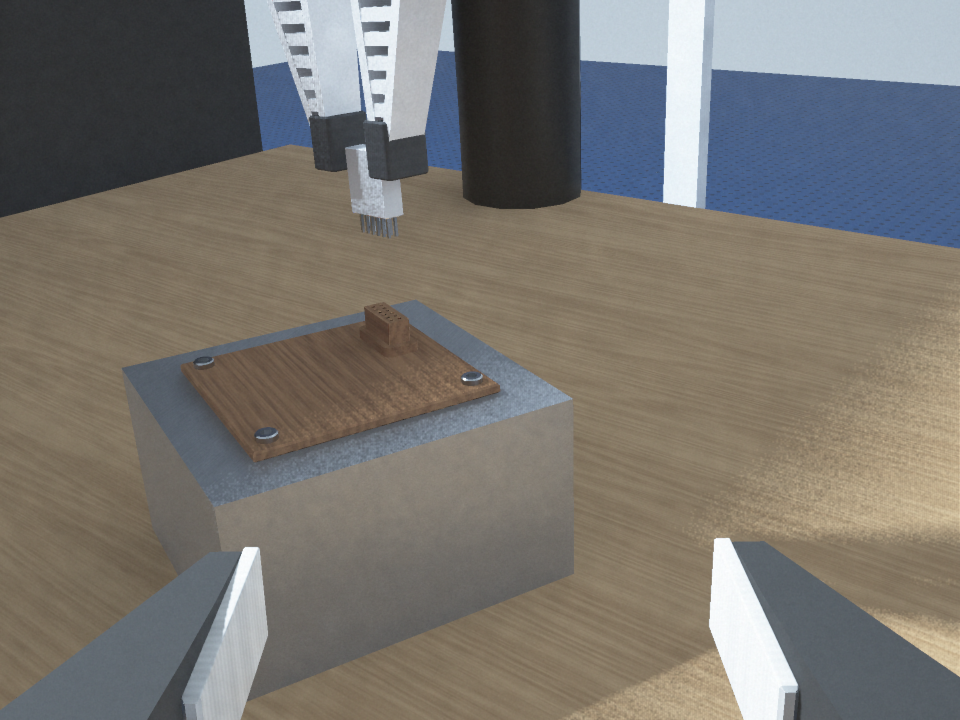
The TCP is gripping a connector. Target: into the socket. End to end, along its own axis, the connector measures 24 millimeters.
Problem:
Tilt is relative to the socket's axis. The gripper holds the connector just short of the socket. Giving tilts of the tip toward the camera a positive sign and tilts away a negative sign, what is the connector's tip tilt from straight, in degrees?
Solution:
+3.7°
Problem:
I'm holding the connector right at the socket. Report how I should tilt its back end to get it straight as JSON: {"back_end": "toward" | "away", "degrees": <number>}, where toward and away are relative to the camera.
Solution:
{"back_end": "toward", "degrees": 3.7}
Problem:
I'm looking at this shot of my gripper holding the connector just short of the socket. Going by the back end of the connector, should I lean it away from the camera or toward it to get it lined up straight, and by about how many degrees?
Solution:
Toward the camera, 3.7°
